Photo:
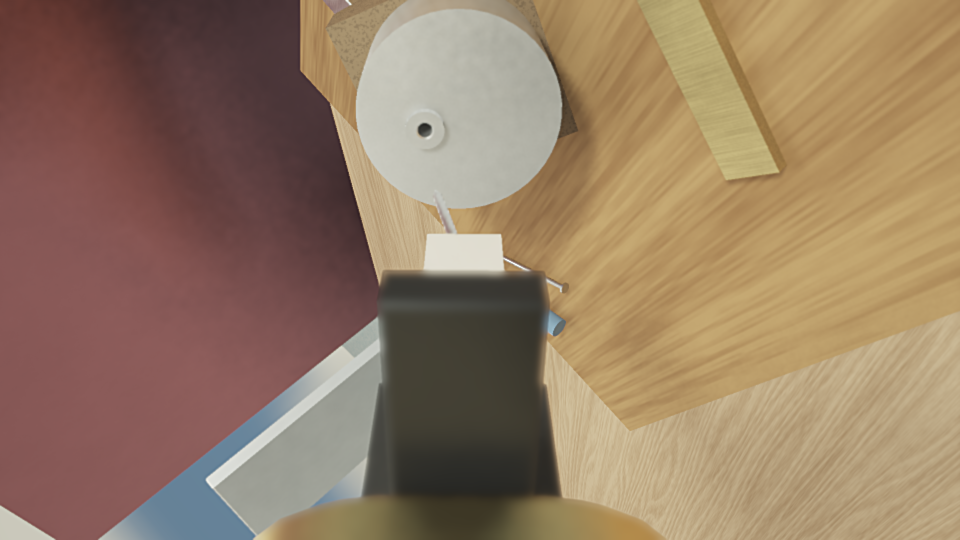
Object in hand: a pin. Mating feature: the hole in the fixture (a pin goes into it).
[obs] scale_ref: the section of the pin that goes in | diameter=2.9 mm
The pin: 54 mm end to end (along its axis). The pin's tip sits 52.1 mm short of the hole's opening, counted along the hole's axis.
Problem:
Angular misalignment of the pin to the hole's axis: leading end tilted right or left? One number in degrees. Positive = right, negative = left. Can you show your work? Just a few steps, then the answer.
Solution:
Leading end at (435, 190)
20 mm back along its center line: (446, 219)
If it were straight, that would be at (434, 219)
The difference has a component of 11.6 px right
At about 3.49 px/mm, that's 11.6 / 3.49 = 3.3 mm
Its tail end leans asin(3.3 / 20) = 9° that way, so its leading end points left
Answer: -9
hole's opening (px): (424, 130)
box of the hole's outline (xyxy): [417, 123, 432, 137]
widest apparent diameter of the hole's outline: 15 px
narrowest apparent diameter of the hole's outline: 14 px
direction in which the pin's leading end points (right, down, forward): [-0.21, -0.51, 0.84]
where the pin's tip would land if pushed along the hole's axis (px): (436, 131)
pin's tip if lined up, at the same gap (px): (421, 189)
